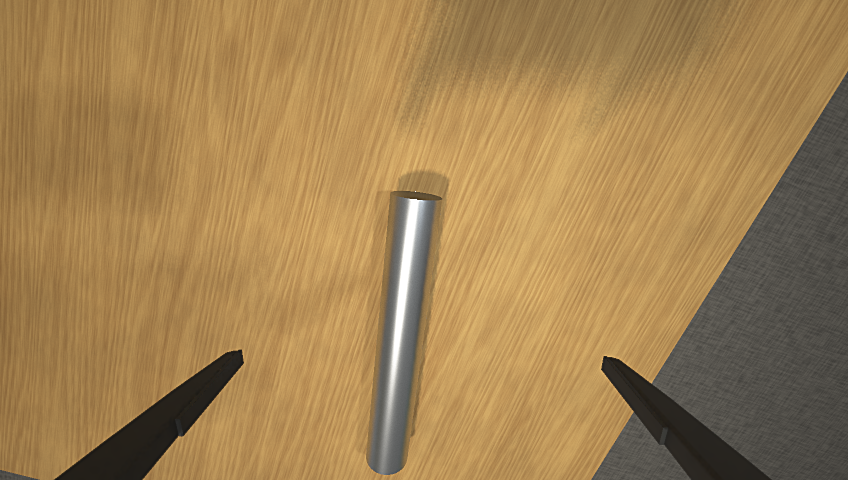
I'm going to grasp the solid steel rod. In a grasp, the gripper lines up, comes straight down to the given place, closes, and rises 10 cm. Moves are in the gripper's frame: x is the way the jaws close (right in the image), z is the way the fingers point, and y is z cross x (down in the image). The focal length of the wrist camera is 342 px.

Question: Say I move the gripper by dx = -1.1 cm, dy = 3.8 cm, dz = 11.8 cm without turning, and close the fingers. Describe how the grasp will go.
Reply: The fingers miss it, and close on air.
